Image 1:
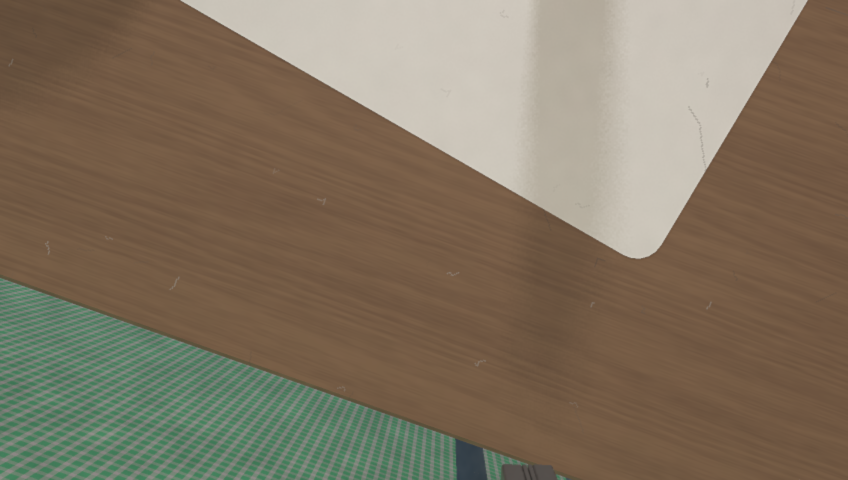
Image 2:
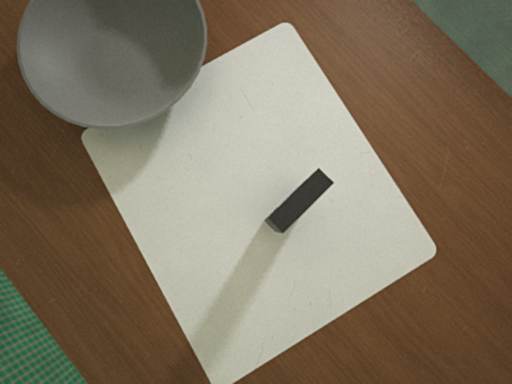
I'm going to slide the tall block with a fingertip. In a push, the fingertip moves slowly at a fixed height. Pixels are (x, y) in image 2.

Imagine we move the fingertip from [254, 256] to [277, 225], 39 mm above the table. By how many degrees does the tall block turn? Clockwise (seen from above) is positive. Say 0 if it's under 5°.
0
